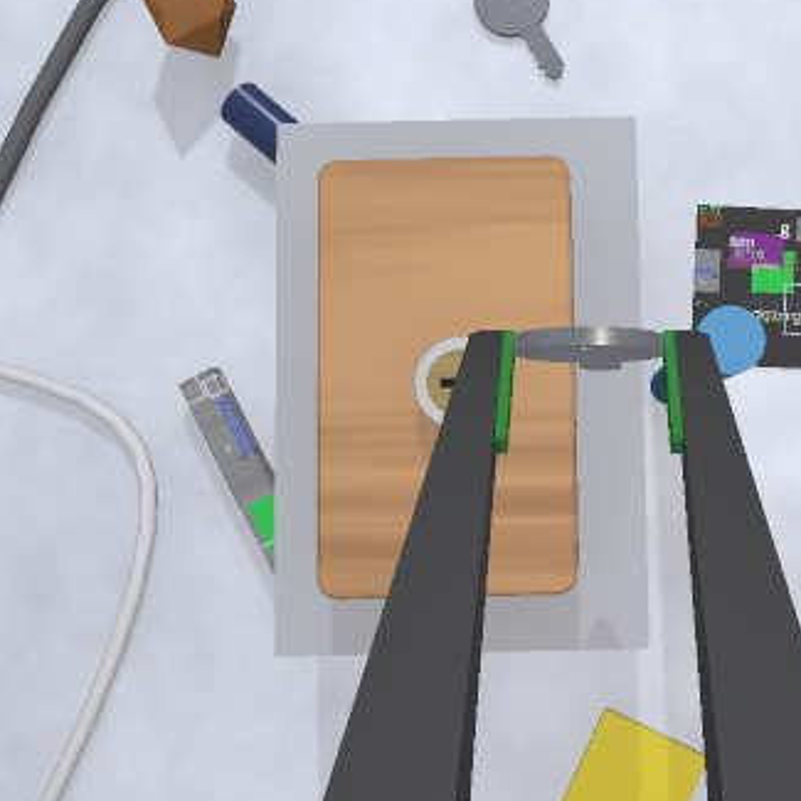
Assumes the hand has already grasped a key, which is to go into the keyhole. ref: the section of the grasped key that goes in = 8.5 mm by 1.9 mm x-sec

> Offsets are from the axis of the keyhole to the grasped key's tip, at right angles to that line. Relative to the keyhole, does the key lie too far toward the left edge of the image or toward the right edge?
It lies too far toward the right edge.
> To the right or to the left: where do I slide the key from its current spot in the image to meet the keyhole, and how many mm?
To the left, 30.1 mm
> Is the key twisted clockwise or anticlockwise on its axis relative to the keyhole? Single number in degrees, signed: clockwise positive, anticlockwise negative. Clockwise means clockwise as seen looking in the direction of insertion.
1
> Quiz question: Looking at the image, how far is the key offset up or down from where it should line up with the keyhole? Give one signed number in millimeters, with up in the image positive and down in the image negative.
+2.8 mm
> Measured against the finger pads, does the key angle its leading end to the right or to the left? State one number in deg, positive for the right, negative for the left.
4
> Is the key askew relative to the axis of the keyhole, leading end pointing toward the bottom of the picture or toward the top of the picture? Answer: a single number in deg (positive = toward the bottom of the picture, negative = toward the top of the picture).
1
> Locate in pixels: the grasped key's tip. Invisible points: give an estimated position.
(600, 366)
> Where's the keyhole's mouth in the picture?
(459, 382)
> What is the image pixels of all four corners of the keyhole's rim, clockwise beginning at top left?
(439, 378), (480, 377), (480, 387), (439, 388)
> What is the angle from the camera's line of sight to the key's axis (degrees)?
7°
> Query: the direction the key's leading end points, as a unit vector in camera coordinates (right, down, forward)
[0.07, 0.10, 0.99]
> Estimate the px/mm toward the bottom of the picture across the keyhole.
4.6
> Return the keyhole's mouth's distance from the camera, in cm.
19.6 cm
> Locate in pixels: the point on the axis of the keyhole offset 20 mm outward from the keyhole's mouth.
(445, 375)
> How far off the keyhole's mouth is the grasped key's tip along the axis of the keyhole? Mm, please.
Hard to tell from nearly end-on: roughly 0 to 11 mm. A side view would settle it.
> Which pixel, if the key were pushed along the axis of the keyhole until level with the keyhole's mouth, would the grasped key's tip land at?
(600, 369)
